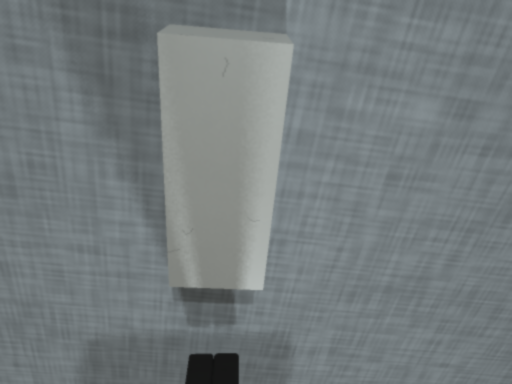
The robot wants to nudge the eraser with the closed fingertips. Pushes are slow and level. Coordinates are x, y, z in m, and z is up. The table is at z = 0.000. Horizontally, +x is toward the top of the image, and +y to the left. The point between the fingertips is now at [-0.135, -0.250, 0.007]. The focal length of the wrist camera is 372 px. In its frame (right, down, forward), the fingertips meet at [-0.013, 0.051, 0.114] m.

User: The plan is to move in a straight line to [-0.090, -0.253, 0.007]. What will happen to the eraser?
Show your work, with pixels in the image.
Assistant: The push goes from [214, 360] to [218, 242].
In the image, it goes mostly up.
The center of mass is at [221, 172].
The push's line passes through the center of mass.
Pushing up, through the center of mass, slides it with almost no turn.
Answer: It slides along with almost no turn.
